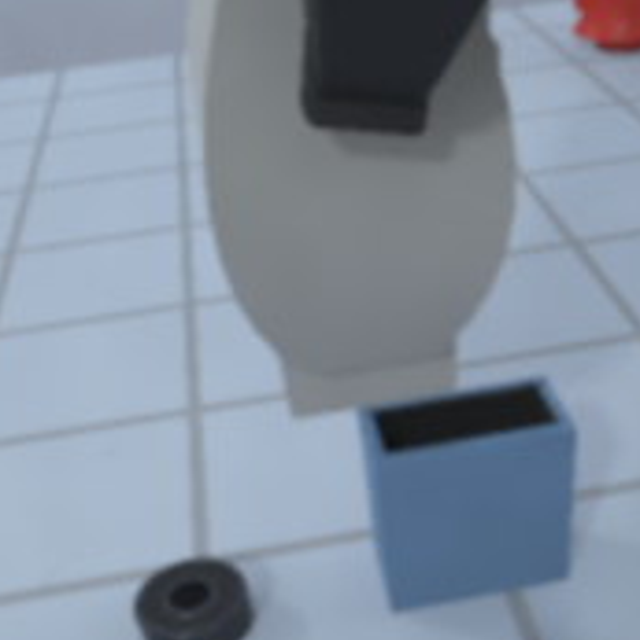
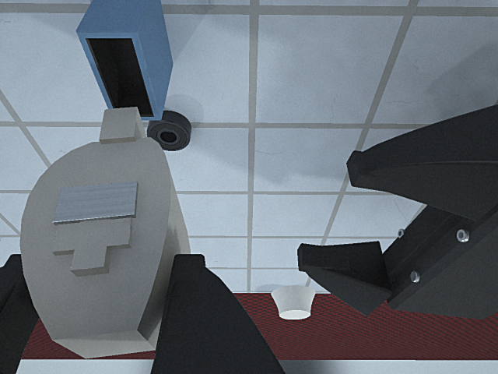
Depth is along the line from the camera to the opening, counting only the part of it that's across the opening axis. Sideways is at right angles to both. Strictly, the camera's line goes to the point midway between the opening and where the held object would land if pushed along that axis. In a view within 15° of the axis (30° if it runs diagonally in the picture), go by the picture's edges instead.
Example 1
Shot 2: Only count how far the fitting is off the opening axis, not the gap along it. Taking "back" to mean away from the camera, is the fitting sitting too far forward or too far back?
too far back
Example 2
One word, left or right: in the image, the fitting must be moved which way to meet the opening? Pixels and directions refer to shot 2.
left
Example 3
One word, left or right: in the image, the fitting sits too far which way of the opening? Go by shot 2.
right
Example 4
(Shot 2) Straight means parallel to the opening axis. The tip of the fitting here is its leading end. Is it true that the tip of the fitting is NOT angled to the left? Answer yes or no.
no
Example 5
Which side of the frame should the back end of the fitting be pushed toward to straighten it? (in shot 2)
Left
